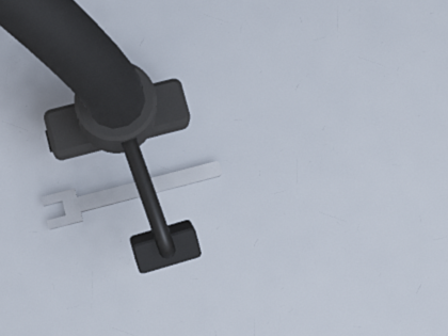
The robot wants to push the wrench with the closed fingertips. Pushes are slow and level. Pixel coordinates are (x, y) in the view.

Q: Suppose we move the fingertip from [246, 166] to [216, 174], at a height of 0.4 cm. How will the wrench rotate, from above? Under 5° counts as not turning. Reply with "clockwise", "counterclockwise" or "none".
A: none
